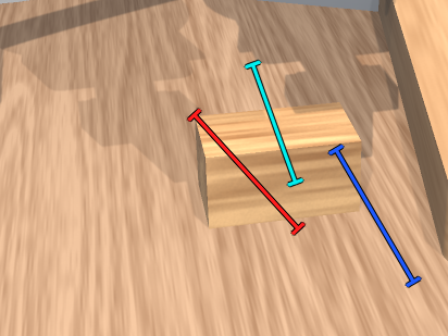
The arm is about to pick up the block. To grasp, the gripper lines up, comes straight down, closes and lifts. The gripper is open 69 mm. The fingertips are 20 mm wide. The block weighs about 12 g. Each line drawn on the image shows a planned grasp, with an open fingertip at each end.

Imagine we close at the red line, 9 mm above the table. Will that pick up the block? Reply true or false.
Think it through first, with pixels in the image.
Open fingertips: [194, 115] and [298, 228]
Way in: clear.
The fingers overlap it by 12 mm from their tips.
Width at the pads: 28 mm
Once gripped, the pads press on it head-on.
Weight: about 12 g
Center of mass: [276, 163], 9 mm horizontally from the middle of where it's gripped
The pads can hold that.
Answer: true
